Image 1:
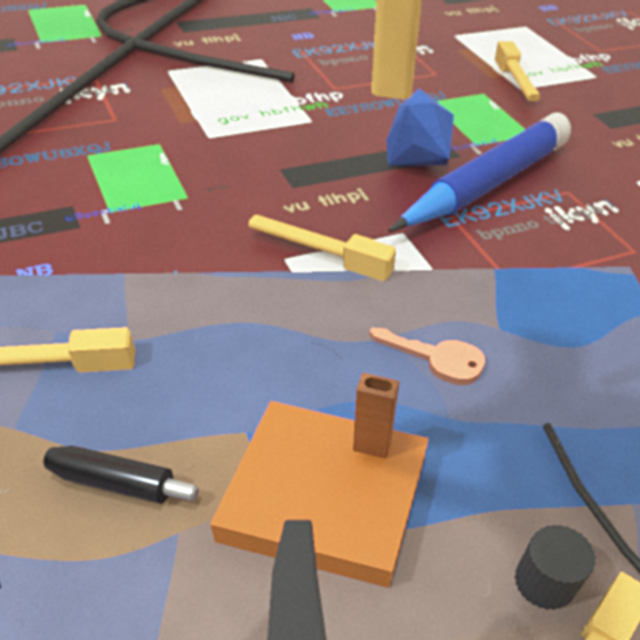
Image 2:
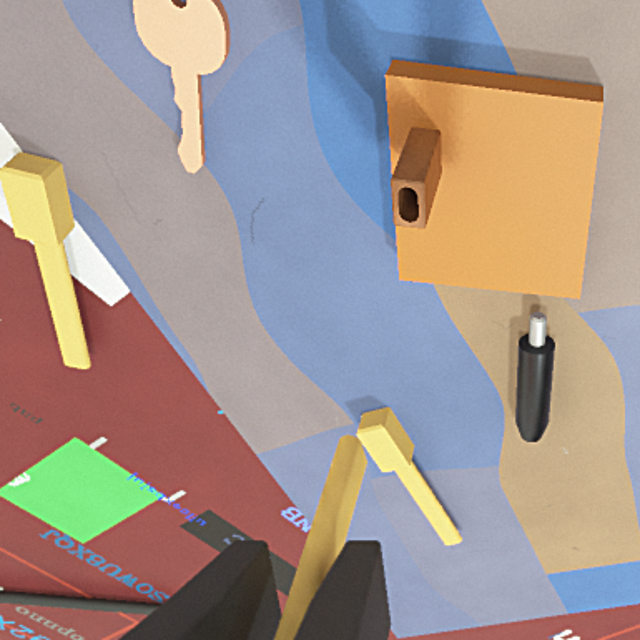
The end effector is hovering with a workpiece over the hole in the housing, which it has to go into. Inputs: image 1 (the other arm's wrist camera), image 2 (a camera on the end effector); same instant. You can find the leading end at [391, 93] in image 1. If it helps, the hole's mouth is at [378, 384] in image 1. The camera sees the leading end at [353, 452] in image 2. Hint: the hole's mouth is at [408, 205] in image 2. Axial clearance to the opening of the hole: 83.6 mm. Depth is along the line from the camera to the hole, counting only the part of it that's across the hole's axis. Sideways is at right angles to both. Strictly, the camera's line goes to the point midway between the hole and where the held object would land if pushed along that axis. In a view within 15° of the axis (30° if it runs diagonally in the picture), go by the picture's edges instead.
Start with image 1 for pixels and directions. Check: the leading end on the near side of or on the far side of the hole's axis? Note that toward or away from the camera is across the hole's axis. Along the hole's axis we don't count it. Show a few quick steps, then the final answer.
Image 1: leading end at [391, 93], hole at [378, 384]
Image 2: leading end at [353, 452], hole at [408, 205]
Let g be the gap along the axis, d the offset away from image 1's camera, and s the offset to the right in image 1
s ≈ -3.2 mm
In image 1 it looks 57.0 mm out along the axis: 0.71 g + 0.7 d + 0.01 s = 57.0
In image 2 it looks 4.3 mm across the axis (right is positive): -0.86 d - 0.5 s = 4.3
Solving: g = 83.4 mm, d = -3.1 mm
Answer: Near side
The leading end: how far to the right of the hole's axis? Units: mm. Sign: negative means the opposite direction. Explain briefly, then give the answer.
Leading end at [391, 93], hole at [378, 384]
Gap along the axis ≈ 83.6 mm
Pushed straight in, it lands at [367, 390]
Its miss has a component of 10.4 px left
Scale that way ≈ 3.27 px/mm
Offset = 10.4 / 3.27 = 3.2 mm
Answer: -3.2
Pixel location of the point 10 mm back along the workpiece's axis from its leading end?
[396, 35]
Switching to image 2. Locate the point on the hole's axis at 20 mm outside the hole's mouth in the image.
[394, 247]
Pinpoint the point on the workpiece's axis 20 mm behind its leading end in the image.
[326, 540]
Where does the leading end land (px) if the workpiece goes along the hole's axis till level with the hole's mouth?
[424, 216]
